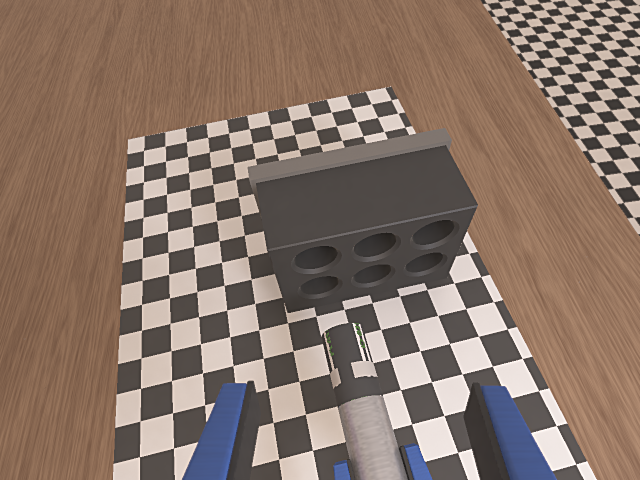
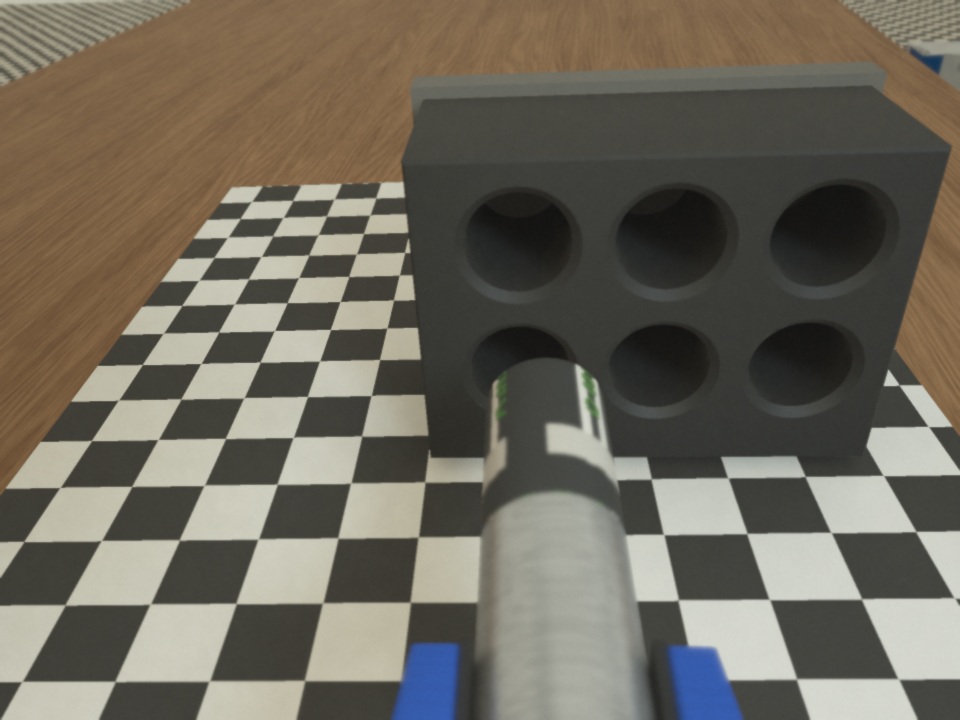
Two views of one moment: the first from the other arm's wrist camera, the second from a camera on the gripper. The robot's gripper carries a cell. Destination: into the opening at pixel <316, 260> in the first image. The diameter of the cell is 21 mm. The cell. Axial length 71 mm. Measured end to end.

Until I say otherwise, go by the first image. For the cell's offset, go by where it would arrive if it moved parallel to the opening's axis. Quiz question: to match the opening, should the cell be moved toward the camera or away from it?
Toward it
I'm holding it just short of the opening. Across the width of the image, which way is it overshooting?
To the right.
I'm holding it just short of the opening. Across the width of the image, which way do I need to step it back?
To the left.
